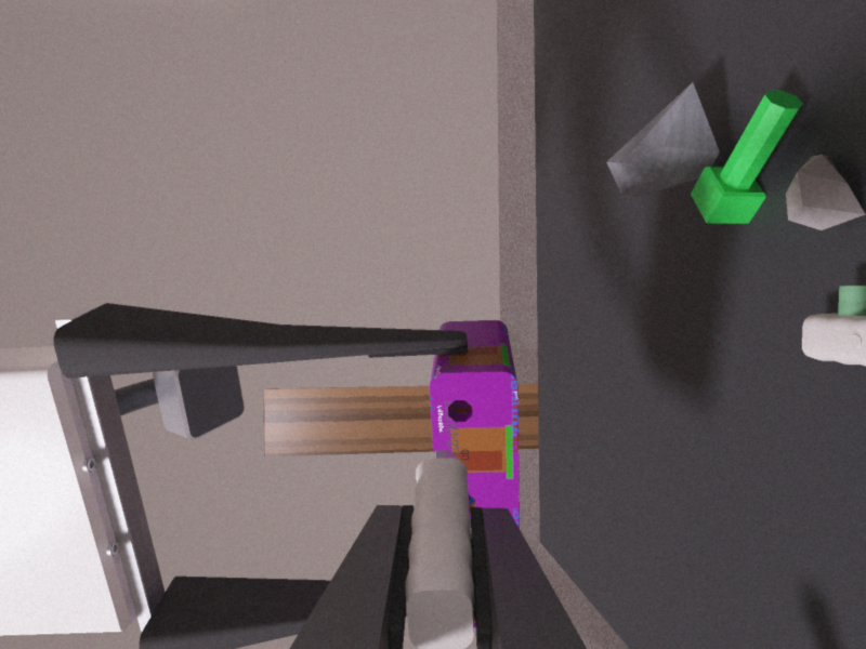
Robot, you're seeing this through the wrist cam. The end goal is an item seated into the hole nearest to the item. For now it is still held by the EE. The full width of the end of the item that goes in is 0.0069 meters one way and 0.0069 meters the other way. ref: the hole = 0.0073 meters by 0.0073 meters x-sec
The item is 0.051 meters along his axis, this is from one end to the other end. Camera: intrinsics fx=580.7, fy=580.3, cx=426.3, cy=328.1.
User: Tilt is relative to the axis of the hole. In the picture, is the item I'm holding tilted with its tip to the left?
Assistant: Yes

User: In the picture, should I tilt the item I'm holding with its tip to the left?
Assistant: No

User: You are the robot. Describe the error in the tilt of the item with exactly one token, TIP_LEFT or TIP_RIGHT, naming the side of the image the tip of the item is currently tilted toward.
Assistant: TIP_LEFT

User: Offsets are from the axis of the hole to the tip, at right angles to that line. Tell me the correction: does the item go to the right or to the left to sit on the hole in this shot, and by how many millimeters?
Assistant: To the right, 4 millimeters

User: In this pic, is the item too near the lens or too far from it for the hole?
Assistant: Too near

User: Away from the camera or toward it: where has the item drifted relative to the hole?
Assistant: Toward it
